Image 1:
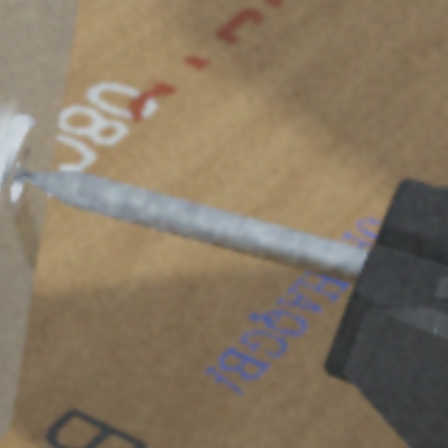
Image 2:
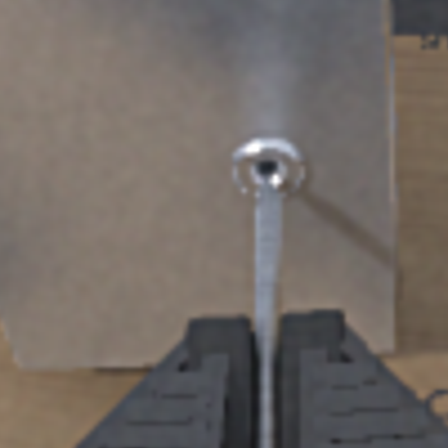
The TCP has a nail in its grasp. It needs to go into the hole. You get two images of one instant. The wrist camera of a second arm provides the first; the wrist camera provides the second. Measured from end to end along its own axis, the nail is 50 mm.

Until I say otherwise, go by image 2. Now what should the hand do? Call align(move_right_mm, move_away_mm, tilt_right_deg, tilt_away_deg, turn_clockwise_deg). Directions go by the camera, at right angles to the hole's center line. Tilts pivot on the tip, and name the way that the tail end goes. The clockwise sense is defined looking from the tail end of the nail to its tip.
align(0.0, 0.1, 0, 0, 0)
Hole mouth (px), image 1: (20,175)
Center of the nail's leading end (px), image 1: (22,174)
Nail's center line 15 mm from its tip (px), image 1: (216,227)
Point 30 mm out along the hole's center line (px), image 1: (417,284)
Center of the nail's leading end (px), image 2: (268,173)
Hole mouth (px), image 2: (268,172)
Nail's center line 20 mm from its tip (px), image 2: (267,291)
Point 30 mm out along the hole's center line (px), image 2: (265,362)
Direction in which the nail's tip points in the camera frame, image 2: [0.00, -0.57, 0.82]
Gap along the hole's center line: 0 mm
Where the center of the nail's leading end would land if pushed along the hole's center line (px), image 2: (268,172)
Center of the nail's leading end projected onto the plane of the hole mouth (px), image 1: (20,174)
